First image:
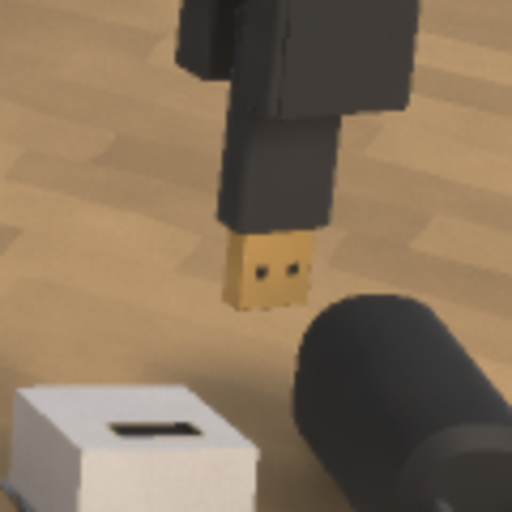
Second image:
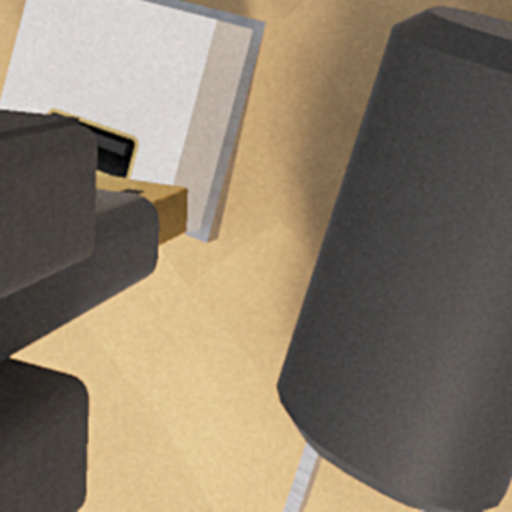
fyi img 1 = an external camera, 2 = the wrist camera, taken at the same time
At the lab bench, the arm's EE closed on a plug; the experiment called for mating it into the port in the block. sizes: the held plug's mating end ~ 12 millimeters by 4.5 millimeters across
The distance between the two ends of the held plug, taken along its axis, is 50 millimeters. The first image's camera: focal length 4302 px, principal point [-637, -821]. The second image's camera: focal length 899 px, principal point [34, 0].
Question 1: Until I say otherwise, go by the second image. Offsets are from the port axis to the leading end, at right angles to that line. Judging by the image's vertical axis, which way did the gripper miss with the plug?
Down
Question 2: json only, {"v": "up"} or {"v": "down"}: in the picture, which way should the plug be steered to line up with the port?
{"v": "up"}
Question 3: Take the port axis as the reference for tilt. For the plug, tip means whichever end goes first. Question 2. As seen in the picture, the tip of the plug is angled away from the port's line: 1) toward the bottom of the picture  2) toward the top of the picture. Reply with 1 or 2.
2
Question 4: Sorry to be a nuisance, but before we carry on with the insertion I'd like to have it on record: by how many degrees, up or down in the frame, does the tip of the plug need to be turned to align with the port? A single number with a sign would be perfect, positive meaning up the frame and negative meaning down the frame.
-5°
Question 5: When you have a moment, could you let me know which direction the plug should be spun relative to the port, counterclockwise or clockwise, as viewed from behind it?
Clockwise
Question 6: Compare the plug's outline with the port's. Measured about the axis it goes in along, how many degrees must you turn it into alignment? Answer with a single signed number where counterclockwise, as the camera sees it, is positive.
-12 degrees
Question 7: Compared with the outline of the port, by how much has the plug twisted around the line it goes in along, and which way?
Anticlockwise, 12°.
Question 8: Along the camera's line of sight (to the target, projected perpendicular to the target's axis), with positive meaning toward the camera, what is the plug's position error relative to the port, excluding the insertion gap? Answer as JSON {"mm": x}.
{"mm": 14}
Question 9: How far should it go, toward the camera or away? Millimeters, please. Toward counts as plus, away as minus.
-14 mm
